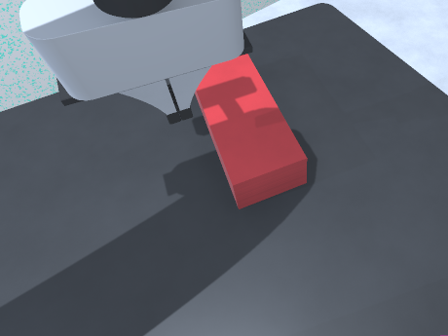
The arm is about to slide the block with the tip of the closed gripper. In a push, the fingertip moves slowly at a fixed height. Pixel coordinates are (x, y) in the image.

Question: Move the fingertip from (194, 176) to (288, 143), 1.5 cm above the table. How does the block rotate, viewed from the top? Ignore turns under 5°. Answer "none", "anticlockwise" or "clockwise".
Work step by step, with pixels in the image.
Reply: In the image, it goes mostly right.
The center of mass is at (241, 118).
The push's line passes below the center of mass.
Pushing right, below the center of mass, turns it counterclockwise.
Answer: anticlockwise
